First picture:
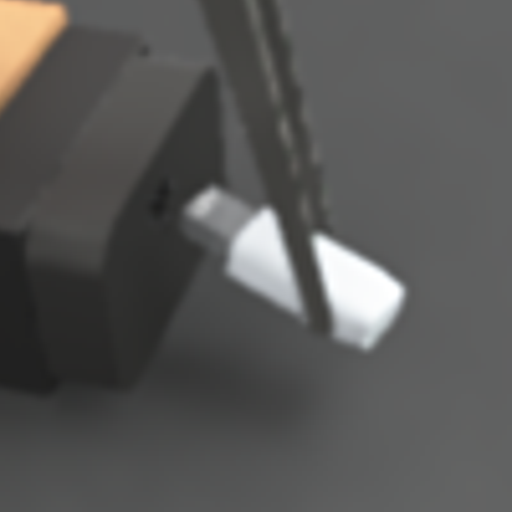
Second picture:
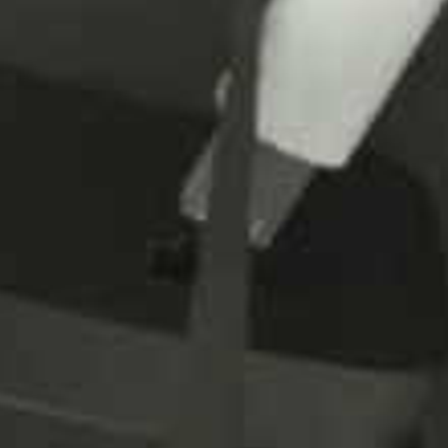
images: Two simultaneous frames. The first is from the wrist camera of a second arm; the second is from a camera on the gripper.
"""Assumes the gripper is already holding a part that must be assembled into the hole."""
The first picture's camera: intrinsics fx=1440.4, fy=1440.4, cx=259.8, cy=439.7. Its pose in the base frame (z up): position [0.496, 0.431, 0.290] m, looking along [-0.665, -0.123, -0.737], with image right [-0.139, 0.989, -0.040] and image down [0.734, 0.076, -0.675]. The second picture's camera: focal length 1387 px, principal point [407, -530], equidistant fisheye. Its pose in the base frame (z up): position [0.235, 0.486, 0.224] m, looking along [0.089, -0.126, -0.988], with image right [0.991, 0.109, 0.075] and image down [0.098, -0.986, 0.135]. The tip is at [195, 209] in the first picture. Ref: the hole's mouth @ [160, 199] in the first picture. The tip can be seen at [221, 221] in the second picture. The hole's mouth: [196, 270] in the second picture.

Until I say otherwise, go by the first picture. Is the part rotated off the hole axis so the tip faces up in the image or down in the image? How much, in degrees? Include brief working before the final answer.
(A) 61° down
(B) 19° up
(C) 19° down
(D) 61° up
Tip at [195, 209]
50 mm back along its center line: [376, 315]
If it were straight, that would be at [405, 245]
The difference has a component of 73.7 px down in the image
At about 4.48 px/mm, that's 73.7 / 4.48 = 16.5 mm
Its rear end leans asin(16.5 / 50) = 19° that way, so its tip points up in the image
=> B
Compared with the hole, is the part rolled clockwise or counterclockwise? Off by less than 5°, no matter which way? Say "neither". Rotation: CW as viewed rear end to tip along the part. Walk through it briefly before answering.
Across its tip, its midline runs from [181, 222] to [209, 196]
Matched to the hole, that would run from [181, 222] to [209, 196]
So it's rolled about 0°
=> neither
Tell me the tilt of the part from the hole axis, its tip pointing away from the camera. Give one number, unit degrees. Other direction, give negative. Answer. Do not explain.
4
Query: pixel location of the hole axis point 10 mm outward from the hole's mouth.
[200, 206]
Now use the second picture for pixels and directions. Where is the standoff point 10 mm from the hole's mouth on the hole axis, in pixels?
[213, 215]
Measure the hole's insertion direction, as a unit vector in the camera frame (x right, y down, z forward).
[-0.28, 0.95, 0.11]
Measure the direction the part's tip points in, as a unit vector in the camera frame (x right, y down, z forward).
[-0.50, 0.86, -0.13]
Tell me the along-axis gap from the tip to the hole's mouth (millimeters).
9.2
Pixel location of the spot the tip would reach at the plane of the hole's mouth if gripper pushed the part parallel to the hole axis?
[206, 271]
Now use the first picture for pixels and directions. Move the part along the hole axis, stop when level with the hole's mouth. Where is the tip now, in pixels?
[159, 202]
